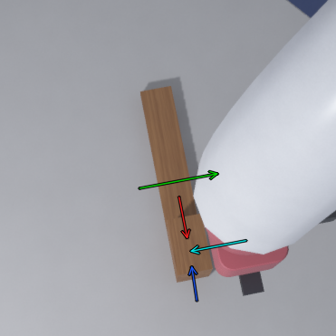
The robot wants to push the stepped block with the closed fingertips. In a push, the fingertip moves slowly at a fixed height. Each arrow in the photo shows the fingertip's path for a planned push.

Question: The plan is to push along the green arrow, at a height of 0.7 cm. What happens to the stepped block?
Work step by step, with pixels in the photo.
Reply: The push goes from (139, 188) to (217, 173).
In the photo, it goes mostly right.
The center of mass is at (181, 217).
The push's line passes above the center of mass.
Pushing right, above the center of mass, turns it clockwise.
Answer: It slides, and turns clockwise by about 45° (seen from above).
